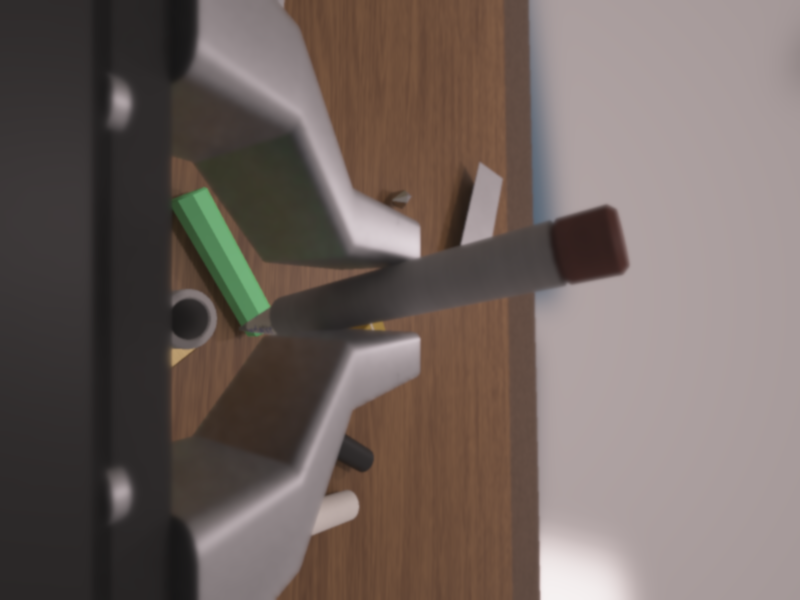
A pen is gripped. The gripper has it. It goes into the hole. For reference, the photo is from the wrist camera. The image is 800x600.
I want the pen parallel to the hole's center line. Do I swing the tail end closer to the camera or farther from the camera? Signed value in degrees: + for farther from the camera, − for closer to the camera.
1.5

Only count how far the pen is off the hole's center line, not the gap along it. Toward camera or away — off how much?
6 mm away from the camera.

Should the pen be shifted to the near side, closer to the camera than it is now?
Yes

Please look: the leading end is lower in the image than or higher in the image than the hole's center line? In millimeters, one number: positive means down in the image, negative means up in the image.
3

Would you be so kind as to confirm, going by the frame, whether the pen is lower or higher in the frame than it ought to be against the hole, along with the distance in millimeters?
Lower, 3 mm

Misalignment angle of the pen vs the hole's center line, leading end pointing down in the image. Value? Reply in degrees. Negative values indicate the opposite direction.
8.5

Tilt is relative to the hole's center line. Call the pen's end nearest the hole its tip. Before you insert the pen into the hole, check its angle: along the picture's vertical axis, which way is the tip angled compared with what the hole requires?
Down

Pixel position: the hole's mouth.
(190, 319)

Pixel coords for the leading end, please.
(240, 328)

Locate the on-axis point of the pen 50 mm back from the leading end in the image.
(396, 291)

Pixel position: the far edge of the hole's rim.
(209, 319)

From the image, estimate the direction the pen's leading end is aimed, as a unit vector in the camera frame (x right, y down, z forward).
[-0.82, 0.19, 0.55]

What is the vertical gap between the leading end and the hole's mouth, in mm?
13 mm

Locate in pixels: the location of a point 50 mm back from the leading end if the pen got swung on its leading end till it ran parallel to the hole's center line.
(402, 329)
